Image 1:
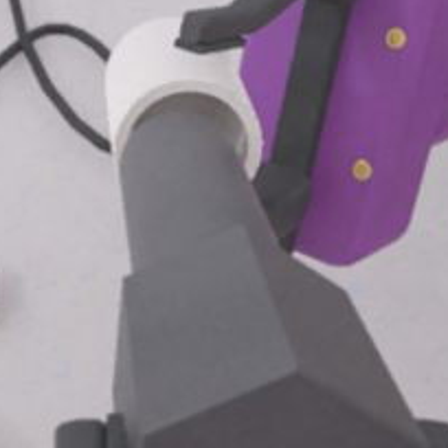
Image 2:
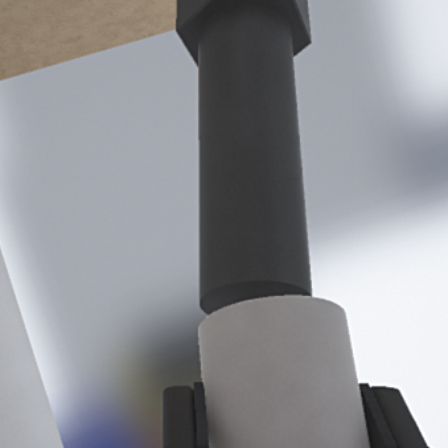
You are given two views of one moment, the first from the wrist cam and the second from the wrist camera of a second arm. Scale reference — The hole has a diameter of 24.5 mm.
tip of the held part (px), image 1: (178, 168)
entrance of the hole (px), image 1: (187, 149)
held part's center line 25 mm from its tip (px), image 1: (191, 214)
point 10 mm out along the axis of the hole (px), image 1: (192, 168)
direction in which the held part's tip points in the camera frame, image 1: [-0.02, -0.35, 0.94]
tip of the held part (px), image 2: (255, 303)
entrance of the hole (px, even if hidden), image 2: (271, 322)
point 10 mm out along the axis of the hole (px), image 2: (265, 277)
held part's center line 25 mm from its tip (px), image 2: (251, 199)
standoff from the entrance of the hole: 5.0 mm
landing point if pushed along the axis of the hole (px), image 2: (258, 326)
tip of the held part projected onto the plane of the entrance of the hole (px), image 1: (176, 158)
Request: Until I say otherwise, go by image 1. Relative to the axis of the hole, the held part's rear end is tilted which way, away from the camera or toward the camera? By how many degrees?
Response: 4° toward
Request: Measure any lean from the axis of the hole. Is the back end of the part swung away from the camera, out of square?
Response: No
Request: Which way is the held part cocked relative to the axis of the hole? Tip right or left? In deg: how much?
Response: 1° left
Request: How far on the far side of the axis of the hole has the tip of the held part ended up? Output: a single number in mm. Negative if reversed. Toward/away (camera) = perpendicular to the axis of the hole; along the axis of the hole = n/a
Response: 1.5
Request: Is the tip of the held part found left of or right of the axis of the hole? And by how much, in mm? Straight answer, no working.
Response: 2.6 mm left
